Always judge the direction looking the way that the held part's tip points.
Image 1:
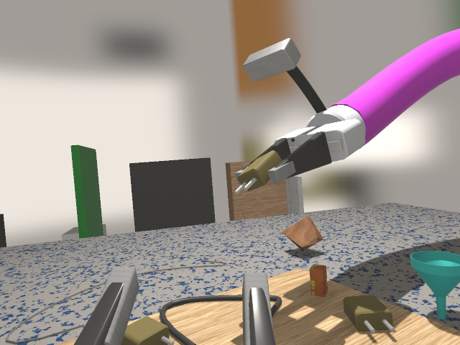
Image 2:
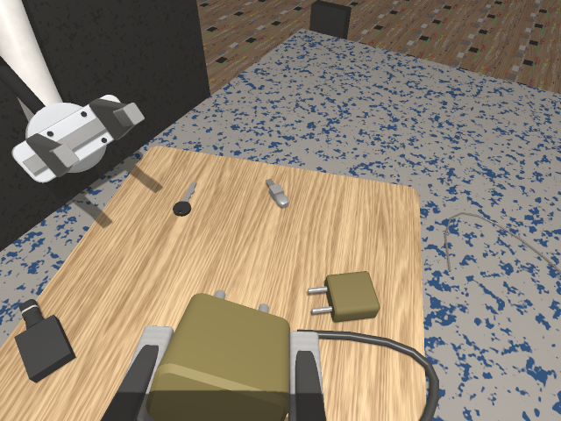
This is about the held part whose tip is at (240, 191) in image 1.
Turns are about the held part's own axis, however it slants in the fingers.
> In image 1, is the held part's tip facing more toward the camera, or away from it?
Toward
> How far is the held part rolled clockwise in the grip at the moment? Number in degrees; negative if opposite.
+17
